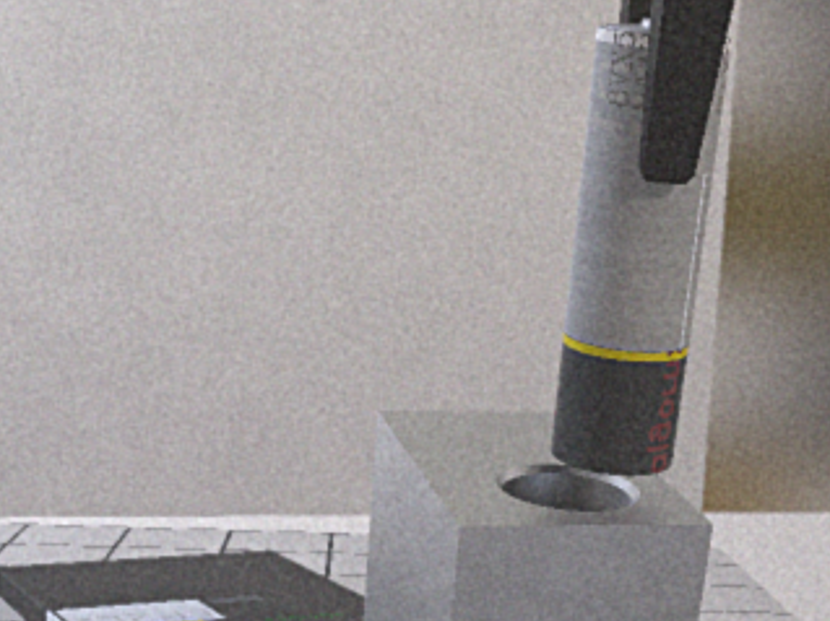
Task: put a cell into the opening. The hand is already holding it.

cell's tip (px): (610, 458)
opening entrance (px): (567, 486)
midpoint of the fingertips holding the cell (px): (651, 170)
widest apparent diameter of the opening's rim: 130 px
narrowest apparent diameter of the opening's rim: 40 px
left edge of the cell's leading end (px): (550, 451)
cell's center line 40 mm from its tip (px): (640, 223)
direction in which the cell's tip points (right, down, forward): [-0.08, 0.92, 0.38]
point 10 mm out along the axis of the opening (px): (574, 431)
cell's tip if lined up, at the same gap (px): (571, 455)
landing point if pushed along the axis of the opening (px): (606, 489)
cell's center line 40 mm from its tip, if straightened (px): (640, 223)

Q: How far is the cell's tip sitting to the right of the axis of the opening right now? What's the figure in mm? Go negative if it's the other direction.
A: 7
